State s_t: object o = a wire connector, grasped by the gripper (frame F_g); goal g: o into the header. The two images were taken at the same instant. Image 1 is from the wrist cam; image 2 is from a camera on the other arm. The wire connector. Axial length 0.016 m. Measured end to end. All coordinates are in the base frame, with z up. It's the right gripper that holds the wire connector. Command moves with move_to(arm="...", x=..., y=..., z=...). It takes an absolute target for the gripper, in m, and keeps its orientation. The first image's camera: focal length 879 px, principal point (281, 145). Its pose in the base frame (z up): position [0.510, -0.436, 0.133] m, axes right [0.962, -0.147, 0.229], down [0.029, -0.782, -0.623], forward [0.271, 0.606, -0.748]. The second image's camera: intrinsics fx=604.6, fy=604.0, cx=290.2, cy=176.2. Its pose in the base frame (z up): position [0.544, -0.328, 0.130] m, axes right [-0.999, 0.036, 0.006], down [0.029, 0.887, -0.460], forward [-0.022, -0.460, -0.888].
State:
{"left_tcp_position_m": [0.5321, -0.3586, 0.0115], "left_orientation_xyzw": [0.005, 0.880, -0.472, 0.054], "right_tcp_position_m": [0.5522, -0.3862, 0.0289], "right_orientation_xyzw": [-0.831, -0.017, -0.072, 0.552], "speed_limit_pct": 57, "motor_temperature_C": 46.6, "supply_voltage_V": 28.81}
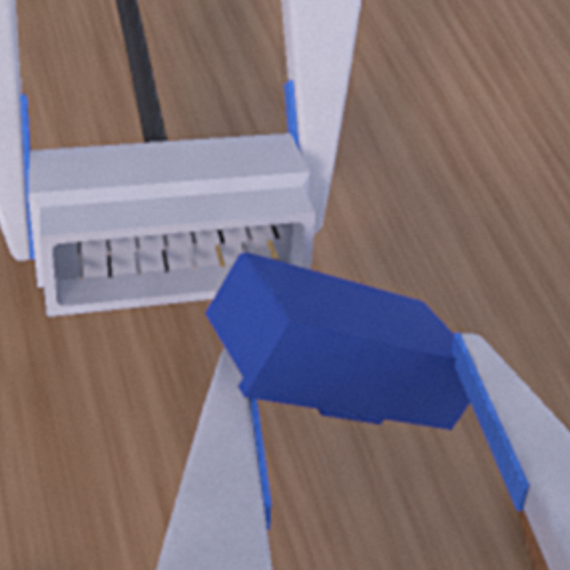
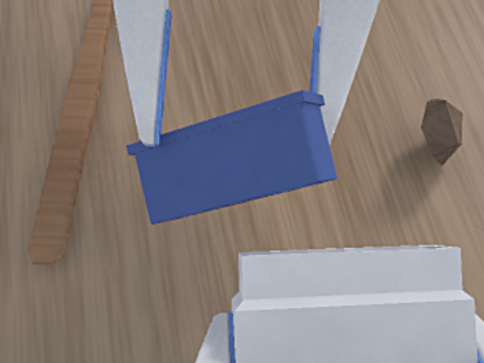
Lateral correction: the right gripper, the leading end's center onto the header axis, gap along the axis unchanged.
move_to(arm="right", x=0.5329, y=-0.3858, z=0.0298)
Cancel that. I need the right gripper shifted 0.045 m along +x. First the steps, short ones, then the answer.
Now at [0.5522, -0.3862, 0.0289]
Move by [0.0450, 0.0000, 0.0000]
x: 0.5522 + 0.0450 = 0.5972
y: -0.3862 + 0.0000 = -0.3862
z: 0.0289 + 0.0000 = 0.0289
Final answer: move_to(arm="right", x=0.5972, y=-0.3862, z=0.0289)
